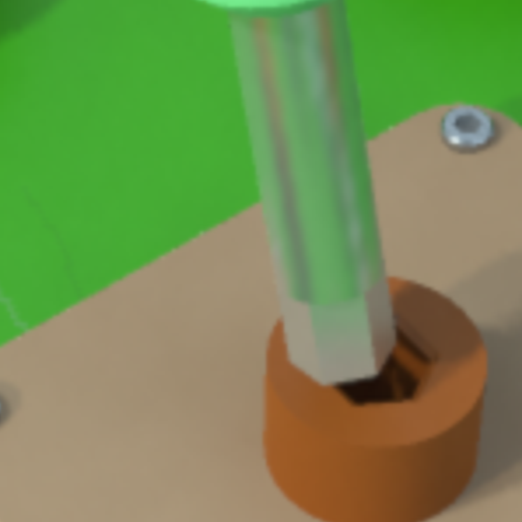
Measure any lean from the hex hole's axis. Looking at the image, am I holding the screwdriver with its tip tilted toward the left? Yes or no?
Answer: No
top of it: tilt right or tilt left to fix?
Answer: right
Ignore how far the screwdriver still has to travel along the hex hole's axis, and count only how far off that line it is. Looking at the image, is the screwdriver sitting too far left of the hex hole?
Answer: Yes
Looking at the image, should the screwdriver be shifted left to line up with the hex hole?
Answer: No
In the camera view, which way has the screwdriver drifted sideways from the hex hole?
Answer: To the left
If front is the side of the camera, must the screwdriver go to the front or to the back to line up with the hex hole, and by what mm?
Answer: To the back, 3.2 mm.
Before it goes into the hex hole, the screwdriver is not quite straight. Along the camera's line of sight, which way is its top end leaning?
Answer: Away from the camera
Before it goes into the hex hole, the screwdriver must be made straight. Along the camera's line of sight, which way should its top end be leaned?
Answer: Toward the camera
